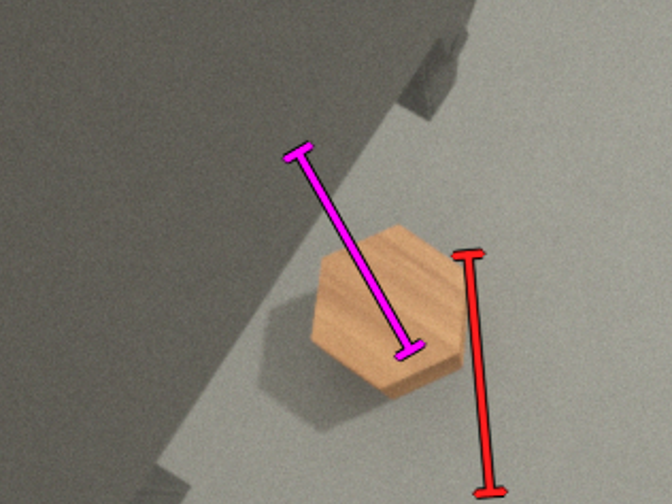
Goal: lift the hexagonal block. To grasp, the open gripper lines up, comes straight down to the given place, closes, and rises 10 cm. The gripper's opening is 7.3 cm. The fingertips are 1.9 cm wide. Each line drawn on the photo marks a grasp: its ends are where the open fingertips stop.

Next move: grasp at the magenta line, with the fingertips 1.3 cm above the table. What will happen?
A finger hits the hexagonal block on the way in.
